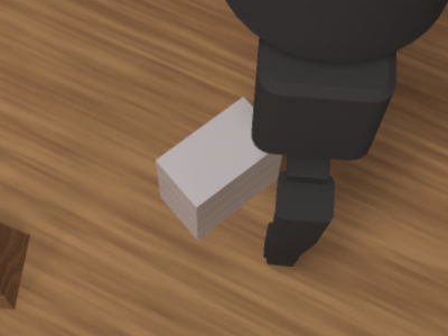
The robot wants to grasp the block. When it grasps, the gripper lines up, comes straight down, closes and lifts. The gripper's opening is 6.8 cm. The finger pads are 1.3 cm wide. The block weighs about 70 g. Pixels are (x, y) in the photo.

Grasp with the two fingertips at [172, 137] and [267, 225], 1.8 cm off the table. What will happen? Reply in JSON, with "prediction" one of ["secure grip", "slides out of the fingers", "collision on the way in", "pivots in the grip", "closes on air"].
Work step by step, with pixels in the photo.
Way in: clear.
The fingers overlap it by 2.8 cm from their tips.
Width at the pads: 3.1 cm
Once gripped, the pads press on it head-on.
Weight: about 70 g
Center of mass: [219, 170], 0.3 cm horizontally from the middle of where it's gripped
The pads can hold that.
Answer: {"prediction": "secure grip"}
